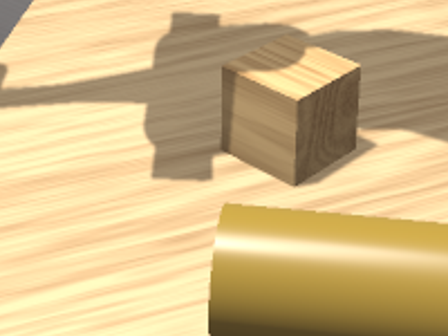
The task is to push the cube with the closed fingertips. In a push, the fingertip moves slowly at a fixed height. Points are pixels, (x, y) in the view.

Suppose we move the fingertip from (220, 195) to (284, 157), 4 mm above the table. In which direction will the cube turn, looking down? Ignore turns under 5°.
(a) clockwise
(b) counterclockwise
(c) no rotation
b
